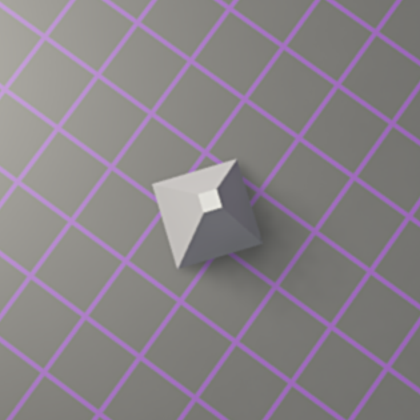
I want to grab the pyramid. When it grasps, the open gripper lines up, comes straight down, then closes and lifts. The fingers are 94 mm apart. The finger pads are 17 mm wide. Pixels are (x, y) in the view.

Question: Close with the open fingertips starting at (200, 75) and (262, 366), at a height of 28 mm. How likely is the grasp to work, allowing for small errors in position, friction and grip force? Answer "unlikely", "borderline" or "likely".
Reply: likely
